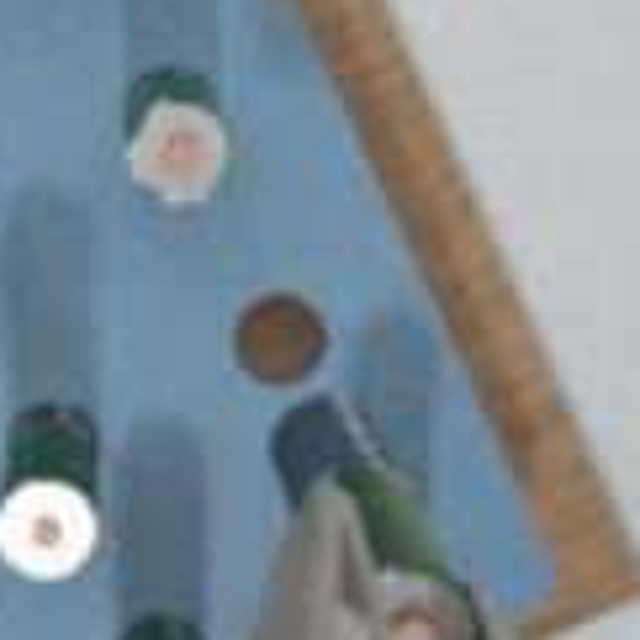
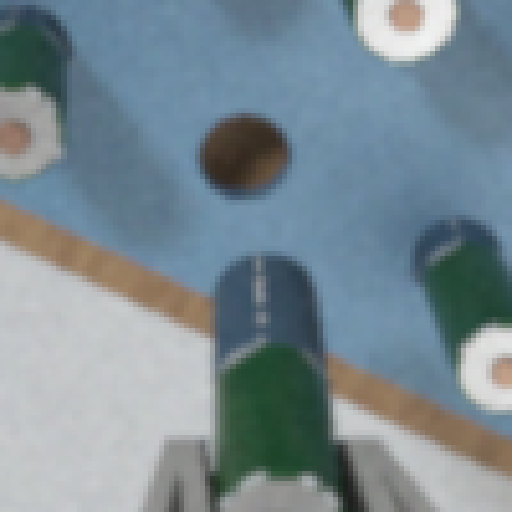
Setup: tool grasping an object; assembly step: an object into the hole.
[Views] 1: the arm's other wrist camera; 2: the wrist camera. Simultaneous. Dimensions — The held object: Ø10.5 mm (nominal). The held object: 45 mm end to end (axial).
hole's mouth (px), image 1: (279, 339)
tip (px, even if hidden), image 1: (323, 445)
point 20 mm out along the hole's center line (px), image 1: (296, 383)
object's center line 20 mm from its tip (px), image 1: (357, 519)
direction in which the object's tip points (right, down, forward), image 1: [-0.10, -0.22, 0.97]
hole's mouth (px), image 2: (244, 157)
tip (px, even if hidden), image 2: (265, 299)
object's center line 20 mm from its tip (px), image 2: (270, 392)
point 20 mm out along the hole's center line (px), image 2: (257, 220)
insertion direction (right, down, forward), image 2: [0.00, -0.34, 0.94]
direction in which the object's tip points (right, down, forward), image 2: [0.05, -0.34, 0.94]
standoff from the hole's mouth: 41.1 mm
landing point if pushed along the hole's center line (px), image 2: (237, 157)
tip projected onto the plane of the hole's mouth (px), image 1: (285, 344)
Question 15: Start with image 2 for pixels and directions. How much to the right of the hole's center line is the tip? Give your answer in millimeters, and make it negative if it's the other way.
-0.8
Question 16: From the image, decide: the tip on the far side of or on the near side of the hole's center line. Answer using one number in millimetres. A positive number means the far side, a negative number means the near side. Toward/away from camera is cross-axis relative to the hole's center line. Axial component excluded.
-0.2
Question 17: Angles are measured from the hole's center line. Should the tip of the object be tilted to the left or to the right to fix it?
The tip should be tilted to the left.
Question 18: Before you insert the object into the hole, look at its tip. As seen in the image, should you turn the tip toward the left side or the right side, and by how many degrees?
The left side, 3 degrees
